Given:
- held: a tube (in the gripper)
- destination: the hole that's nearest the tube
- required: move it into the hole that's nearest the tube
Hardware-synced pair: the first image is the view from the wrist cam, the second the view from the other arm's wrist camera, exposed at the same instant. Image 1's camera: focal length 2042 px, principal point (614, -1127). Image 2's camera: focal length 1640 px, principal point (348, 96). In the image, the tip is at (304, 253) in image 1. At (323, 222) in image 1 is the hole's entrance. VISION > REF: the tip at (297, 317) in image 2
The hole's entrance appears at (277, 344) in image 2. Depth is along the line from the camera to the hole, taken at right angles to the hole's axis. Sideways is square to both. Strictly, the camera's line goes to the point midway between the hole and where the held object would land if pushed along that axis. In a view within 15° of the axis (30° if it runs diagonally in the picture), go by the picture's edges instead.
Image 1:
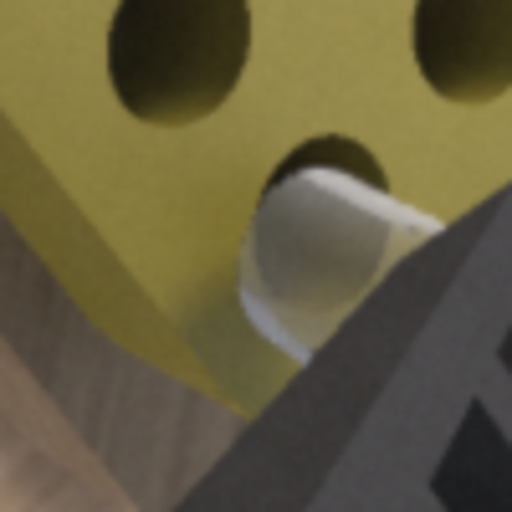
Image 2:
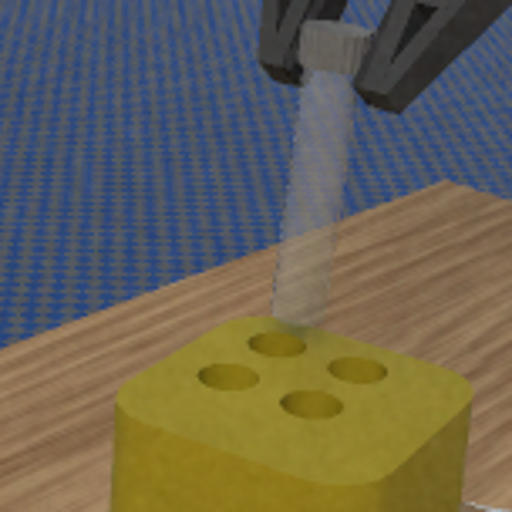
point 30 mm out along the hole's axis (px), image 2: (291, 171)
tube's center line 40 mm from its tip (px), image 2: (330, 81)
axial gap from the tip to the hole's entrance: 4.4 mm
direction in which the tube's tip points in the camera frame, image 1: [-0.47, 0.33, 0.82]
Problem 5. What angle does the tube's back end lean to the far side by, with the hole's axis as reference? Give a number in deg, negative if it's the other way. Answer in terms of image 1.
-3
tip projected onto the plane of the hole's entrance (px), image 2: (294, 341)
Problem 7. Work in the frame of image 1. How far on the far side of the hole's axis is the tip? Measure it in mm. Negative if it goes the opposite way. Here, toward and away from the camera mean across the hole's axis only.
-2.8
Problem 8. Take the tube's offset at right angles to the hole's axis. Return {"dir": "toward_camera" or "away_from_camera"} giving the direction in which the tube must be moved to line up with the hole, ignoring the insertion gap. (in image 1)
{"dir": "away_from_camera"}
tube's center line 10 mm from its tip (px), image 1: (366, 291)
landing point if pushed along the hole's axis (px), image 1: (275, 242)
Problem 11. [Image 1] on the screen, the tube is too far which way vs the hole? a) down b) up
a
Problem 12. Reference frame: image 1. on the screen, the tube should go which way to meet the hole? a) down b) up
b
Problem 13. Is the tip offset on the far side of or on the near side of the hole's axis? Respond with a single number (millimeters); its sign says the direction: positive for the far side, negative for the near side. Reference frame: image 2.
1.7
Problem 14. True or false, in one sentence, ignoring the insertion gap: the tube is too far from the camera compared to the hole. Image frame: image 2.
True, it is too far from the camera.
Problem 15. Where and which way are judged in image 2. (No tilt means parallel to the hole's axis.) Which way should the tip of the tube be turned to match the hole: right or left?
Right
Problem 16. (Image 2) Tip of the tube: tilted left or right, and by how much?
Left by 3°
